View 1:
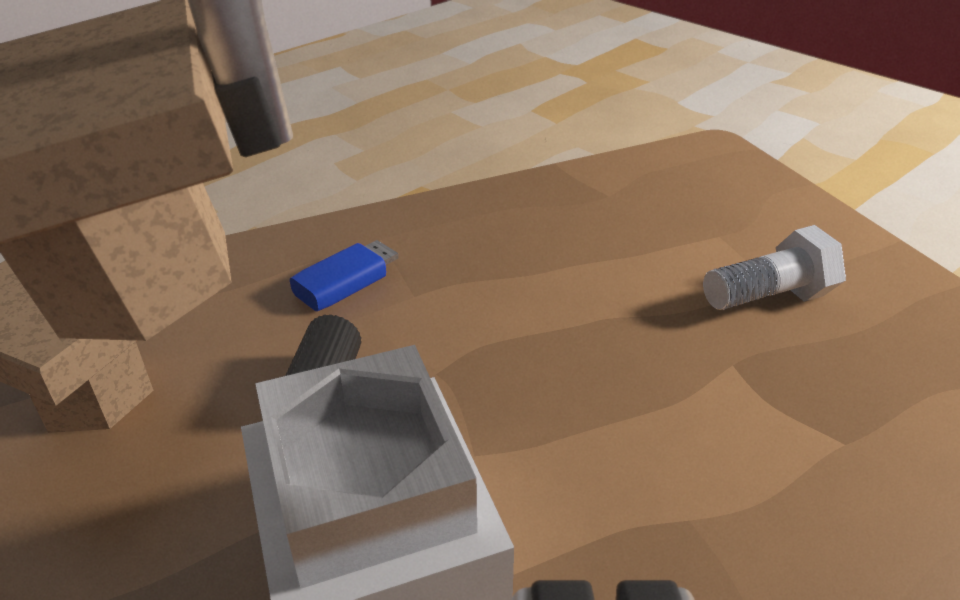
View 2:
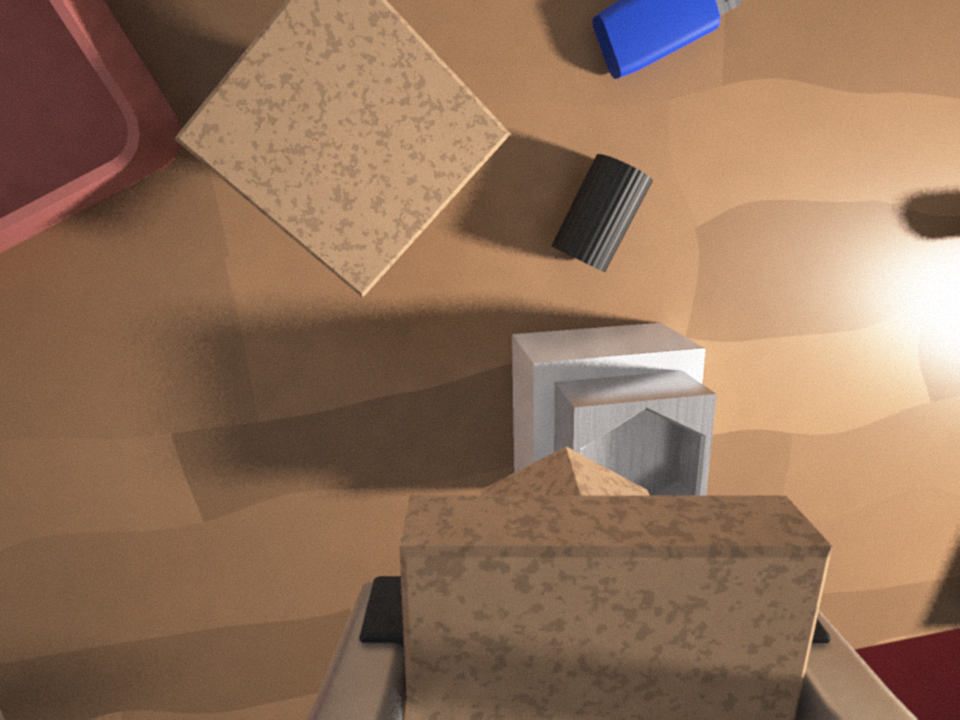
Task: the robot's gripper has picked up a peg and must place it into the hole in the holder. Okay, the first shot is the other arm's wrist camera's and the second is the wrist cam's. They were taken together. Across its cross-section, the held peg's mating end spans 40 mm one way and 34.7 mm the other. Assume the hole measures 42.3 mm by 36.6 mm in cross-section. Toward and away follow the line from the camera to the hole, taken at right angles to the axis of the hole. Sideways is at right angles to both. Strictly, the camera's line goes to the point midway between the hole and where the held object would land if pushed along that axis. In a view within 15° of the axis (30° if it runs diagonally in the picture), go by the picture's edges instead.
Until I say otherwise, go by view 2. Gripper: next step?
Swing the peg's tail end 7.3° right and 5.2° away from the camera, pivoting on its leading end. Move the peg 24.2 mm right and 32.3 mm away from the camera. Then slide it straight in.
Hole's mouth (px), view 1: (358, 427)
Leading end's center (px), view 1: (146, 282)
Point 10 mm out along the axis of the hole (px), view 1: (354, 398)
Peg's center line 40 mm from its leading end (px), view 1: (50, 108)
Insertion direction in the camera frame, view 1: [0.01, 0.79, 0.61]
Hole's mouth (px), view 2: (642, 475)
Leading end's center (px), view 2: (561, 530)
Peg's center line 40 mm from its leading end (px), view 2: (596, 685)
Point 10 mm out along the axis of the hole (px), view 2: (656, 493)
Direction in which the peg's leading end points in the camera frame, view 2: [0.00, -0.31, 0.95]
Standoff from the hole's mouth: 42.9 mm
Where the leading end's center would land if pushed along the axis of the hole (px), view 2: (518, 441)
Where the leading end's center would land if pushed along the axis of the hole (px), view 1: (193, 423)
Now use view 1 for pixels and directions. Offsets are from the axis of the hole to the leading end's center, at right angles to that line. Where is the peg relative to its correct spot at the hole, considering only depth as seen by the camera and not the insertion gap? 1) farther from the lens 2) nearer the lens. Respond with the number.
1
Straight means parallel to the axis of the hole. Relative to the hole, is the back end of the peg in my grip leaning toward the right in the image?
No
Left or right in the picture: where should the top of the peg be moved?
Right
